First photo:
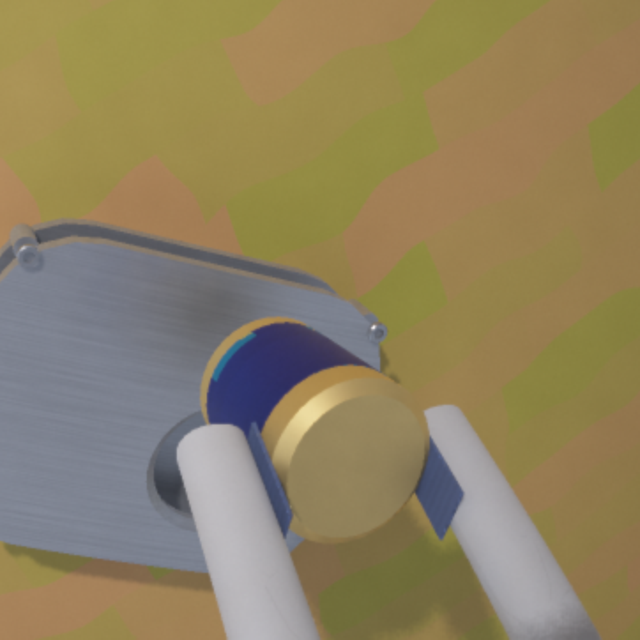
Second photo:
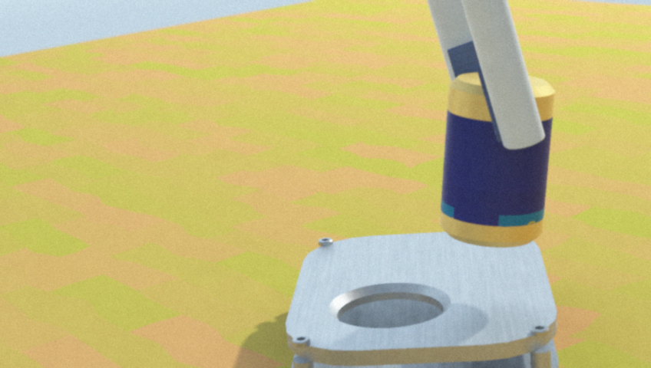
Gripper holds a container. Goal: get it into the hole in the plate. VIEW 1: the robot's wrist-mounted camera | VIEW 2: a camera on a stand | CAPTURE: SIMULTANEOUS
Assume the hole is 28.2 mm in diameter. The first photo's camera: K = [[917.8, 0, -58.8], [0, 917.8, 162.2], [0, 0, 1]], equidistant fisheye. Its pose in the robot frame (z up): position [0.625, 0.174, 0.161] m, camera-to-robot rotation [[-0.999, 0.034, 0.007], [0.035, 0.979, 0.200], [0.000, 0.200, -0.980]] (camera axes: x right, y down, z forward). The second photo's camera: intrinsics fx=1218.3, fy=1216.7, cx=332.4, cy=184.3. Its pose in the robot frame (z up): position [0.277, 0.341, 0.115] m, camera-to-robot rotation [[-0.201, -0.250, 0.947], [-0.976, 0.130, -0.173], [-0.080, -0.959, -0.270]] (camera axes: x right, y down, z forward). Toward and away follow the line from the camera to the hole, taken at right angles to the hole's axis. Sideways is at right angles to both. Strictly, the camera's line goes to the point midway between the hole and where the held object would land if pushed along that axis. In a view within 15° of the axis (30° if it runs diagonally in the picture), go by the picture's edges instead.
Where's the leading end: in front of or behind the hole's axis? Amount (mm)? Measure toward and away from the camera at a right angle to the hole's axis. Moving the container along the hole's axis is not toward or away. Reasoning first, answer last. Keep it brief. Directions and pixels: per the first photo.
The first photo: leading end at (265,383), hole at (219,470)
The second photo: leading end at (490,234), hole at (389,304)
Let g be the gap along the axis, d the offset away from the first photo's camera, and s the offset to the right in the first photo
s ≈ 16.7 mm
In the first photo it looks -9.9 mm out along the axis: 0.58 g + 0.81 d - 0.06 s = -9.9
In the second photo it looks 16.5 mm out along the axis: 0.93 g - 0.26 d - 0.26 s = 16.5
Solving: g = 16.1 mm, d = -22.5 mm
Answer: 22.5 mm in front
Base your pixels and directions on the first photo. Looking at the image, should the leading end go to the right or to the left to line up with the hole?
Left
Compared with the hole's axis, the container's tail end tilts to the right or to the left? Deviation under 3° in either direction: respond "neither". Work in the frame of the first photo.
Right
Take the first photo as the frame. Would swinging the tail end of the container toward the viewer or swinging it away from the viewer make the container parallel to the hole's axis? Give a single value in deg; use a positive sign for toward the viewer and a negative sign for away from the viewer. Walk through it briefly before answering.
Leading end at (265,383)
30 mm back along its center line: (328,441)
If it were straight, that would be at (324,462)
The difference has a component of 14.1 px toward the viewer
At about 4.88 px/mm, that's 14.1 / 4.88 = 2.9 mm
Its tail end leans asin(2.9 / 30) = 6° that way, so its leading end points away from the viewer
Answer: -6
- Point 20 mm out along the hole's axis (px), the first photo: (246,521)
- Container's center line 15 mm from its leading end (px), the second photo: (494,179)
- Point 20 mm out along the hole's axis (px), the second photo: (384,232)
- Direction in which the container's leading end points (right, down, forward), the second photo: [-0.04, 0.97, 0.26]
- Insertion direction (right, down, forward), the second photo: [0.08, 0.96, 0.27]
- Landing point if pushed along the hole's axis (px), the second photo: (492,291)
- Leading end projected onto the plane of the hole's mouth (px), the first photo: (239,350)
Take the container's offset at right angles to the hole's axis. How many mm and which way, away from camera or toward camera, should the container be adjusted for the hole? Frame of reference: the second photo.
5.4 mm toward the camera.
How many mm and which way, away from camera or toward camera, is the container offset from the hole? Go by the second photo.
5.4 mm away from the camera.
